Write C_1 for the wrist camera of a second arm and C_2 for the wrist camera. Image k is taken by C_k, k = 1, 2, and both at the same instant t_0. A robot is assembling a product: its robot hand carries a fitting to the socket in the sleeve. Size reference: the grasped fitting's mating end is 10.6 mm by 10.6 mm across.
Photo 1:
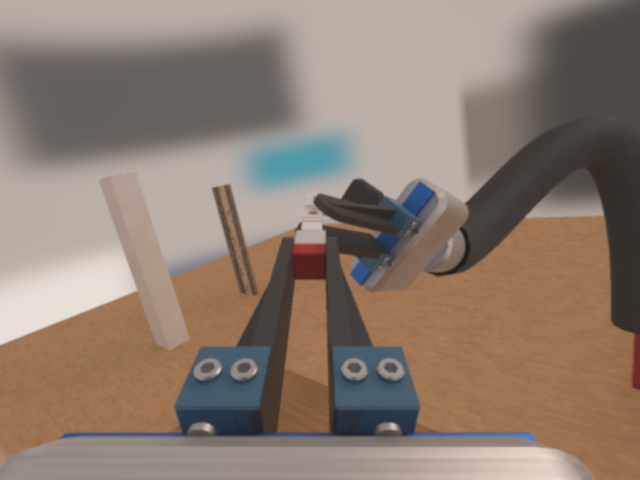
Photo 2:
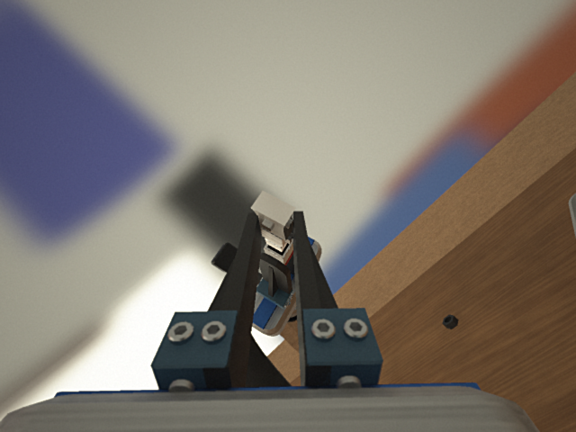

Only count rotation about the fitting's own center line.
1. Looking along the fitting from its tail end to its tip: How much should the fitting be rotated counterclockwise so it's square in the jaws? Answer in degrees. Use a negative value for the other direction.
31.4
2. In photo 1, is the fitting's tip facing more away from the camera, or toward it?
toward
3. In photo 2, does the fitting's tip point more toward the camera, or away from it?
away
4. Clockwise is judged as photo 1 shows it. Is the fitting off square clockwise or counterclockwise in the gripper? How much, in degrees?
31.4° counterclockwise
